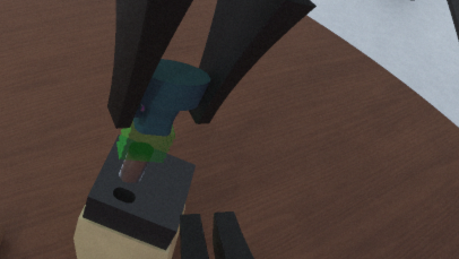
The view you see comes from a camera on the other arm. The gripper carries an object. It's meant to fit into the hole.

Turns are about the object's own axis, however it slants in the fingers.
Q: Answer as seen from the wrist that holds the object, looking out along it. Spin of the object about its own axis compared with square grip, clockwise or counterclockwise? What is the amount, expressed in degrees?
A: Clockwise, 10.8°
